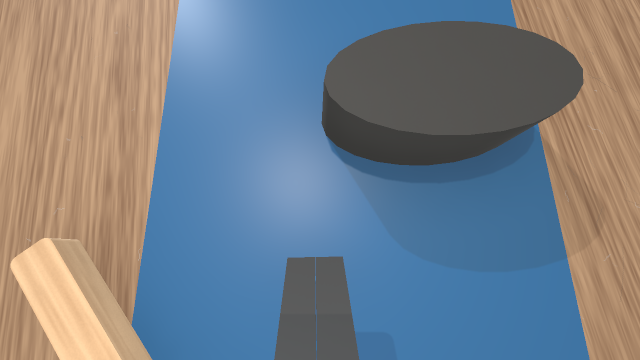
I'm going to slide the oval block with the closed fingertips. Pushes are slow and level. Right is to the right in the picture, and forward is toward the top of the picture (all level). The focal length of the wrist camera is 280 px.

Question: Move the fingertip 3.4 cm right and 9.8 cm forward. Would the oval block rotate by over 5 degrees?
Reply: Yes

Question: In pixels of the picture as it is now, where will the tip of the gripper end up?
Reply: (394, 44)

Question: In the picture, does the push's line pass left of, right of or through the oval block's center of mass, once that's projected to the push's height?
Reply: Left of it

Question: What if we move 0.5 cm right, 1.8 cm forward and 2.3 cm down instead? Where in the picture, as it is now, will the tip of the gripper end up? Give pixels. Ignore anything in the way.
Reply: (325, 231)

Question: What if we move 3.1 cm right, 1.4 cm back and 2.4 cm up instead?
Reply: (435, 343)

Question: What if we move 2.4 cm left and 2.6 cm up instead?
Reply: (223, 286)

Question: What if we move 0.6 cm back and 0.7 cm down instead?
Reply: (315, 294)
